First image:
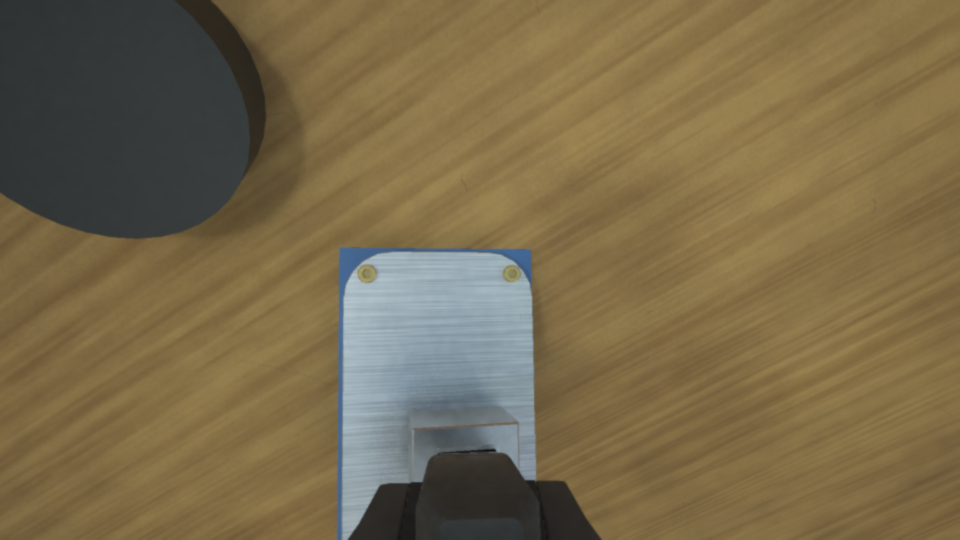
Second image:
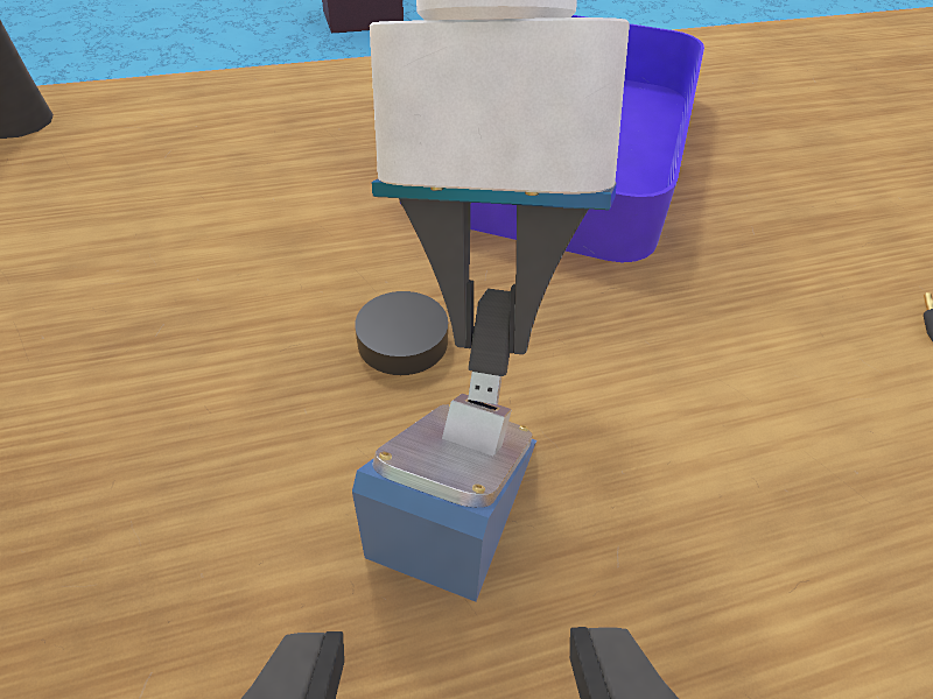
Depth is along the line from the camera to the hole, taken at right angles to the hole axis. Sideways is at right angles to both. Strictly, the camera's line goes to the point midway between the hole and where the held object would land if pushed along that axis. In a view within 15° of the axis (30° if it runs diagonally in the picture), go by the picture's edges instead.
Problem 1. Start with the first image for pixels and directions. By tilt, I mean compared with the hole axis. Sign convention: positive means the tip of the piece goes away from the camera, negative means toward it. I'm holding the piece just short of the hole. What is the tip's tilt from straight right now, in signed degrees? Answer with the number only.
10

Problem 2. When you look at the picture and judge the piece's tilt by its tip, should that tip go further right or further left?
The tip should go further left.

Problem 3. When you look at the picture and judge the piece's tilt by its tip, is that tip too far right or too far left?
The tip is too far right.
